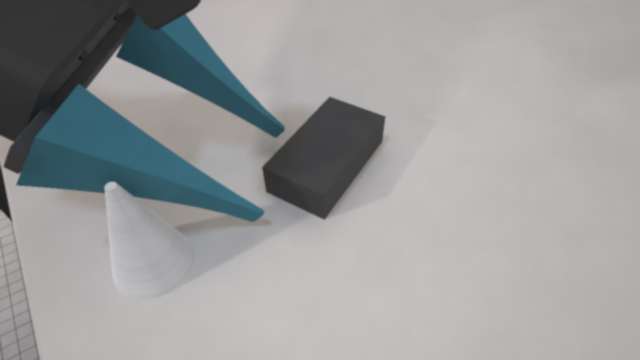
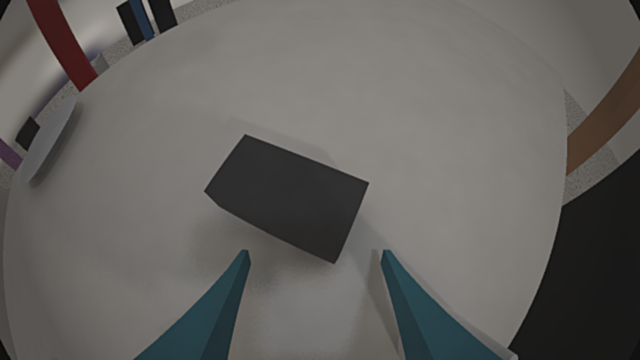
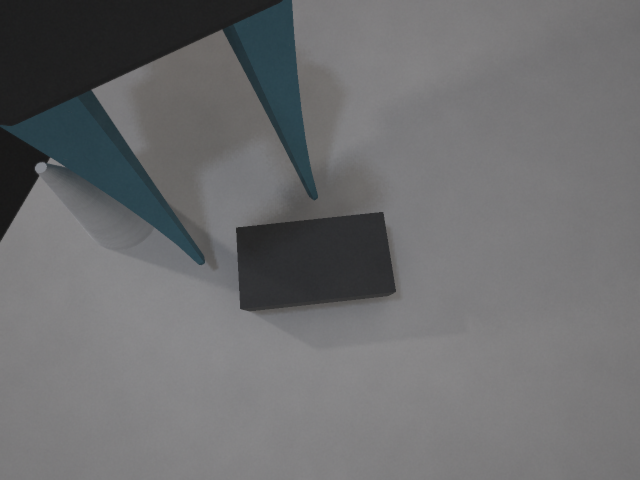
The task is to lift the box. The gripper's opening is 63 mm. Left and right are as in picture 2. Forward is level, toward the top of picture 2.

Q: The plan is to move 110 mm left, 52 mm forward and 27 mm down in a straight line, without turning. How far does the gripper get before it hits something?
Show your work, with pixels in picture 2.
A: Path of the gripper's tip: (315, 258) to (173, 183)
Height above the table: 8 mm to -19 mm
After 19 mm, a finger hits the box at (346, 236).
Answer: About 19 mm
